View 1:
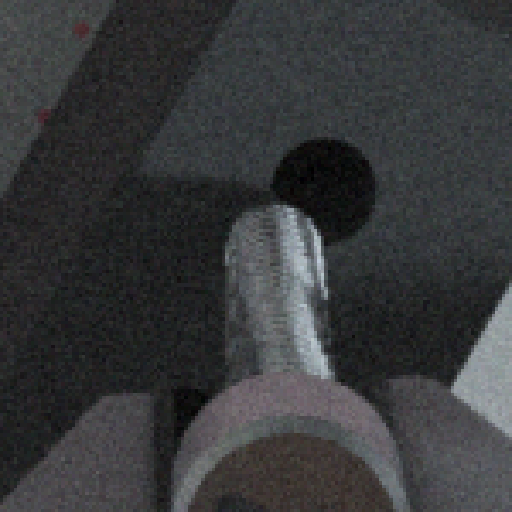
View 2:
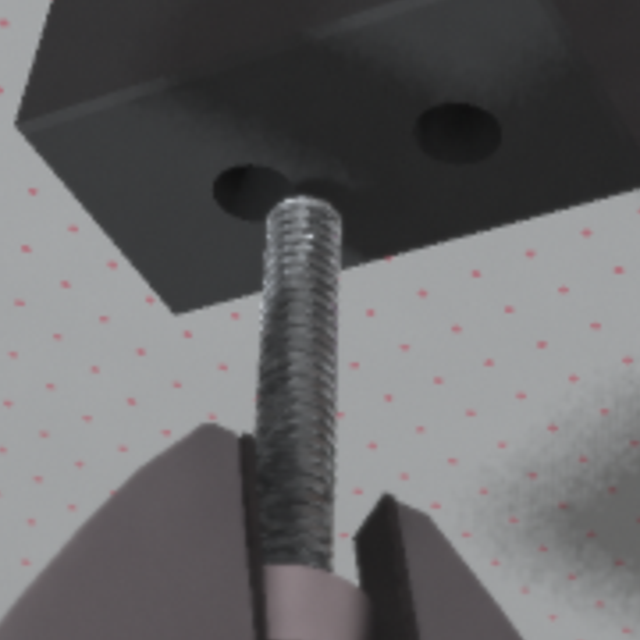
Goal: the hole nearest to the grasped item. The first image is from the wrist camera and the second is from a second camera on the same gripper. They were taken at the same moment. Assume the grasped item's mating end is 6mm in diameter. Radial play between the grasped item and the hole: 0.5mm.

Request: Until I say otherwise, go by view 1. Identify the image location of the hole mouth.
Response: (323, 191)

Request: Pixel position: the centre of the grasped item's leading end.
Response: (273, 247)

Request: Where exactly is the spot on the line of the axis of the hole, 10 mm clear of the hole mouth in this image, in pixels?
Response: (338, 243)

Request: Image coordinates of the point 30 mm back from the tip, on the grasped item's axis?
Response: (286, 467)

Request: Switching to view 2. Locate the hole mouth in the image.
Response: (254, 193)

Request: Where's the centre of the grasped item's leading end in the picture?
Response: (304, 219)

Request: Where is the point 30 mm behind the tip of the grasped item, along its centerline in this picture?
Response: (288, 583)

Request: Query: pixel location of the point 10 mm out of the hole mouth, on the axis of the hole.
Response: (239, 296)

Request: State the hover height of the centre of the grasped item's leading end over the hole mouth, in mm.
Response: 3 mm

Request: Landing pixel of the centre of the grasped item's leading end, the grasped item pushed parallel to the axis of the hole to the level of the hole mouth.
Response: (307, 193)

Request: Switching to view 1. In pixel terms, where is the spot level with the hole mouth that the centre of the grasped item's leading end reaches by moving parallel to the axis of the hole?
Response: (270, 233)

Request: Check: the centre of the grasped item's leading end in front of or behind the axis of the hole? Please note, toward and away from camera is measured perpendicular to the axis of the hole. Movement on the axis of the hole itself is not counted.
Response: behind

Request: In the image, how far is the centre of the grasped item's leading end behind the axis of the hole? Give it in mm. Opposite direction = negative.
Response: 2

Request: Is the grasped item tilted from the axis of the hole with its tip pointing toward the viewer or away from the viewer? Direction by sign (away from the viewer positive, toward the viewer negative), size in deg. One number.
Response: -1

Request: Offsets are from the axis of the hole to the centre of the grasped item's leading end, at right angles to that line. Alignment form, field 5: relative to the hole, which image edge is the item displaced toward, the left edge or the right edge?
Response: Left edge

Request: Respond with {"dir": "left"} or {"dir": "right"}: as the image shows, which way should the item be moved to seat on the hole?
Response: {"dir": "right"}

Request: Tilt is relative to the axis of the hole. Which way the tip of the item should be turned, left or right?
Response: It should be turned to the left.
